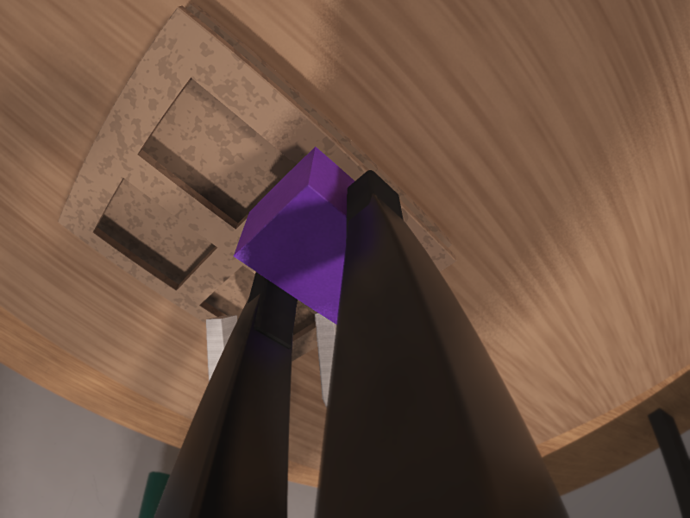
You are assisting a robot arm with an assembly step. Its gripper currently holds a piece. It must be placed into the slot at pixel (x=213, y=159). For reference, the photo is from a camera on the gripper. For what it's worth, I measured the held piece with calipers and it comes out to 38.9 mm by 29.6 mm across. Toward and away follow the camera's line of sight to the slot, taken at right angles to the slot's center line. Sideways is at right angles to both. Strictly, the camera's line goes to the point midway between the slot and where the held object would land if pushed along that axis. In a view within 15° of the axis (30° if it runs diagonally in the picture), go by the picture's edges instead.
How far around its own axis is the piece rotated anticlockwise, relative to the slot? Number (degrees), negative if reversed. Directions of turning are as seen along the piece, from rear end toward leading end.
1

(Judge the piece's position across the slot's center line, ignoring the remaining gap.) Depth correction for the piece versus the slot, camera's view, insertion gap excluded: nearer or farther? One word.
nearer

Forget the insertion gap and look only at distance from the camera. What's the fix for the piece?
Move it toward the camera.

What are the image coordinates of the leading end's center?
(330, 220)

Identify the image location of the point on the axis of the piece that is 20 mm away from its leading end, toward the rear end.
(326, 264)

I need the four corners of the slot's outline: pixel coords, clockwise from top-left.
(190, 77), (299, 168), (235, 229), (137, 154)

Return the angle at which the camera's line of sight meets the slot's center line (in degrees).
32°

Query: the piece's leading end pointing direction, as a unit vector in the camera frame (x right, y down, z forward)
[0.01, -0.64, 0.77]

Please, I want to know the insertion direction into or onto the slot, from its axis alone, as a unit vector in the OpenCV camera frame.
[0.01, -0.64, 0.77]

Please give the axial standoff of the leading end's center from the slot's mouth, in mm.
7.7 mm

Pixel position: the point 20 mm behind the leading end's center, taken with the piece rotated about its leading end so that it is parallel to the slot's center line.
(326, 264)

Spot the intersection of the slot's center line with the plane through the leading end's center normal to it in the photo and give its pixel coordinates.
(206, 171)

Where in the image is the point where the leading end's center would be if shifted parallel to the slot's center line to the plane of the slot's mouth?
(331, 206)
